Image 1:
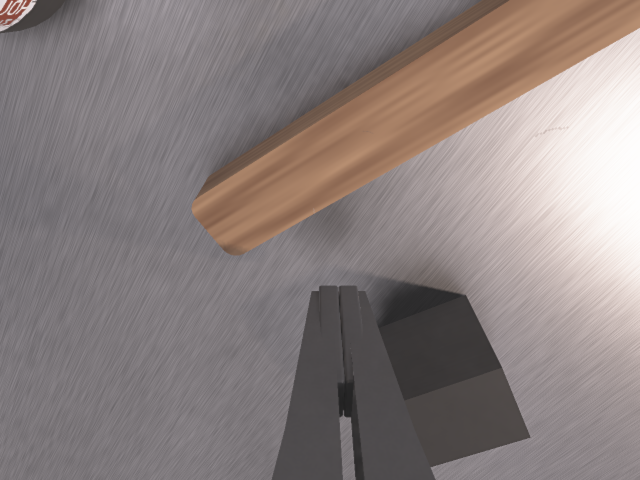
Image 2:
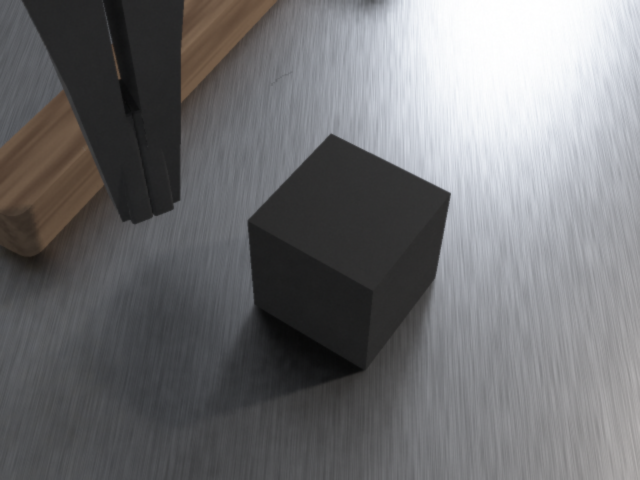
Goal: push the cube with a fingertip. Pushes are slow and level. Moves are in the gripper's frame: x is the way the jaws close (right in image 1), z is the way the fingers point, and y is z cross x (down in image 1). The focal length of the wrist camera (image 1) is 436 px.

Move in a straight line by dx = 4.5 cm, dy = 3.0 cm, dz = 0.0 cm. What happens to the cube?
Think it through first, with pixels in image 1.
The push goes from (337, 301) to (454, 366).
In image 1, it goes mostly right.
The center of mass is at (447, 379). Projected to the push's height, it's at (450, 386).
The push's line passes above the center of mass.
Pushing right, above the center of mass, turns it clockwise.
Answer: It slides, and turns clockwise by about 25° (seen from above).

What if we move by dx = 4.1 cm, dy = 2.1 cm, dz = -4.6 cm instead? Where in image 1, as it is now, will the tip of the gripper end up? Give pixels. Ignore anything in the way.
(493, 466)
